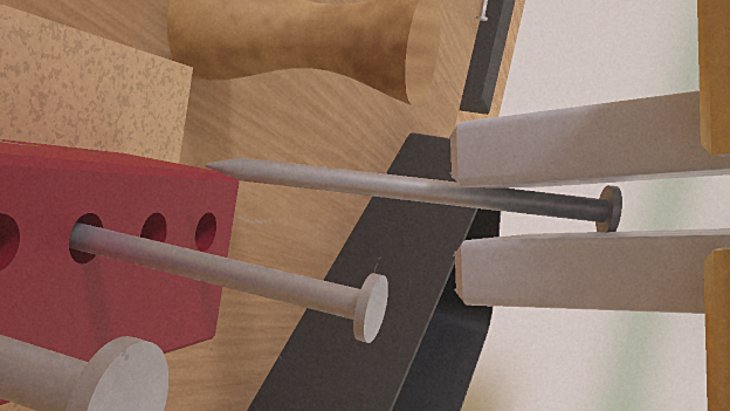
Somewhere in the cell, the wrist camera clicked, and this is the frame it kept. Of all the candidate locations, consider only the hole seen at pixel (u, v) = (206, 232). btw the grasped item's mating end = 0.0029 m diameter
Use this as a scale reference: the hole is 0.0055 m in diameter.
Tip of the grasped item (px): (205, 165)
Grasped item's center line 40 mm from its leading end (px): (531, 202)
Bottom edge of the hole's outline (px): (202, 251)
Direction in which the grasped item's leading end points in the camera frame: [-0.99, -0.12, 0.04]
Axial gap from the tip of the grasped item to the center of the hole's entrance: 3 mm
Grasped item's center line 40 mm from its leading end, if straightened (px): (534, 227)
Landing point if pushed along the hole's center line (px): (182, 160)
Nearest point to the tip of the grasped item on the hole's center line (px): (227, 236)
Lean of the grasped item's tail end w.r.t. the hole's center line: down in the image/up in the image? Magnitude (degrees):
Up, 5 deg
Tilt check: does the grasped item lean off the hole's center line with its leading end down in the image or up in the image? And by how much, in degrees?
Down, 5 deg
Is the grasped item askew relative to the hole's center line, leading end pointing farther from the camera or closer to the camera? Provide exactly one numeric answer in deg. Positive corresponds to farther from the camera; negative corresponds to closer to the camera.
-19
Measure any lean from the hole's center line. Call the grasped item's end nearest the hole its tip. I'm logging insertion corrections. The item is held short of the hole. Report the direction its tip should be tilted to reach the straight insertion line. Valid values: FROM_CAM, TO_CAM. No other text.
FROM_CAM
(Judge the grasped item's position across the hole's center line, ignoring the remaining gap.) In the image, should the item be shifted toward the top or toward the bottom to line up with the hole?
Toward the bottom
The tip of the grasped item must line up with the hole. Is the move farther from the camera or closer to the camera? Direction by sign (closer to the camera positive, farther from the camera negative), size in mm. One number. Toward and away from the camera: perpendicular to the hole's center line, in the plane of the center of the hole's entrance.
-9
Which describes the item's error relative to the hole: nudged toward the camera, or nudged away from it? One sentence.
It's nudged toward the camera.
